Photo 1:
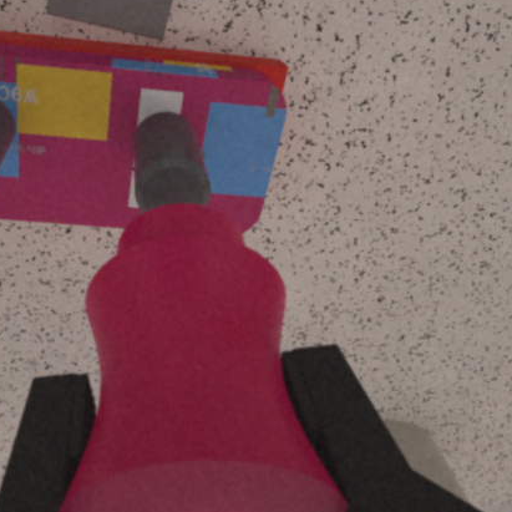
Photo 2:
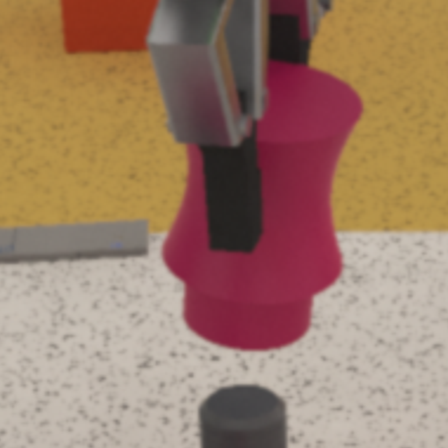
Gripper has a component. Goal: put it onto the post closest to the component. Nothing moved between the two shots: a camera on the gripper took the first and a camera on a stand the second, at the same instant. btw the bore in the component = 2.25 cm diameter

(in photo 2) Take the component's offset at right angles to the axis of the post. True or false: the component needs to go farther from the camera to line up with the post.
True
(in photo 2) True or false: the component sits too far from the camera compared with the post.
False
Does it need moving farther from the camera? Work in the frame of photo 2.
Yes.
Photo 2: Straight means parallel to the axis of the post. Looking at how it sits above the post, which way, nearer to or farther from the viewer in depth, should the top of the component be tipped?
Away from the viewer
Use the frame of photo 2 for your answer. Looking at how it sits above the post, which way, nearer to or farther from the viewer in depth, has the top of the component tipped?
Toward the viewer
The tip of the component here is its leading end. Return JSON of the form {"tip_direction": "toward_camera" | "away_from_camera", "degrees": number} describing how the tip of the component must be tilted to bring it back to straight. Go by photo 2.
{"tip_direction": "toward_camera", "degrees": 5}
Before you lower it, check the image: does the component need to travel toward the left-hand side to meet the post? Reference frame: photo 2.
Yes
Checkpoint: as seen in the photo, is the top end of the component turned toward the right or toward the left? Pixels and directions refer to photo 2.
right
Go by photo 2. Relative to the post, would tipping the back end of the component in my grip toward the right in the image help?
No
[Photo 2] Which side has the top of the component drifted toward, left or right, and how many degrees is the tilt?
Right, 7°
